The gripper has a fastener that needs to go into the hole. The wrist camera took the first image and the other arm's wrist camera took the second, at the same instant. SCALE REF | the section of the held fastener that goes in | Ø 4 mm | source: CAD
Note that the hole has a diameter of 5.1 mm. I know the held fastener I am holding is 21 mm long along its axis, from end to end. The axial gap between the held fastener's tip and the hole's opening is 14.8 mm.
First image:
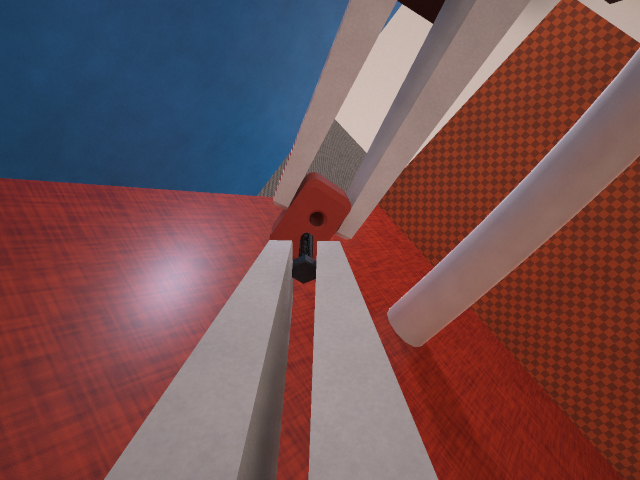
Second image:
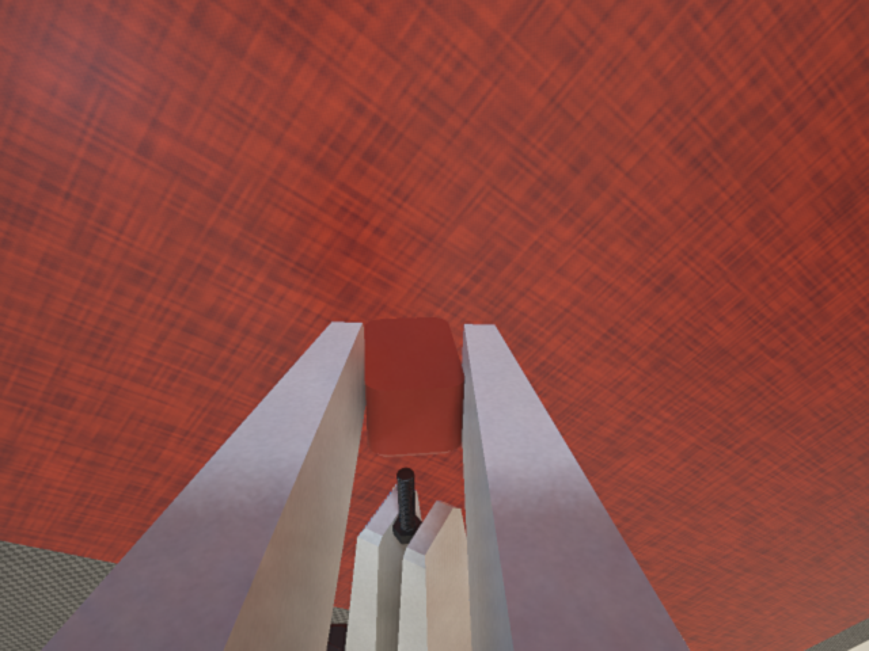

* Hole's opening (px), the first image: (317, 220)
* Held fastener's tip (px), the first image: (307, 238)
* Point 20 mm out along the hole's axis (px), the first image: (319, 239)
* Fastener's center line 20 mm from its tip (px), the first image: (304, 271)
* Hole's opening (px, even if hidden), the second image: (416, 426)
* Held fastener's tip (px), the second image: (405, 473)
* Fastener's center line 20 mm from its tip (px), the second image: (408, 532)
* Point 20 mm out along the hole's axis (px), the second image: (416, 501)
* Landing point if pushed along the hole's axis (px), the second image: (405, 417)
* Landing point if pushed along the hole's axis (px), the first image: (306, 224)
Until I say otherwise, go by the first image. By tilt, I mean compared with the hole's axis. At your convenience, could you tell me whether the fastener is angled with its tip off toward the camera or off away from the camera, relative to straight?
Toward
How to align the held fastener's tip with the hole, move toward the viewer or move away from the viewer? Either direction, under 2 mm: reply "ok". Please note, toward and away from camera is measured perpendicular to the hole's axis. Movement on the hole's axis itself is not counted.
ok
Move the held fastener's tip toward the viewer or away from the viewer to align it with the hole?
Toward
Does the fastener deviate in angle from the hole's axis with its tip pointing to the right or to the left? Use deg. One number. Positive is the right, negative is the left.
3
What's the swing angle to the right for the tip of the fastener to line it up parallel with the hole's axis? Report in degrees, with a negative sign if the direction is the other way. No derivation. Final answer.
-3
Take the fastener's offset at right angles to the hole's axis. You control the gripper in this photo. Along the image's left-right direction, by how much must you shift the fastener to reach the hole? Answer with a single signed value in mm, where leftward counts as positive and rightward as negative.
-3.6 mm
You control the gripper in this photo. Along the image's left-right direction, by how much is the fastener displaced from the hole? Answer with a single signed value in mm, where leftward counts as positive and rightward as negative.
+3.6 mm
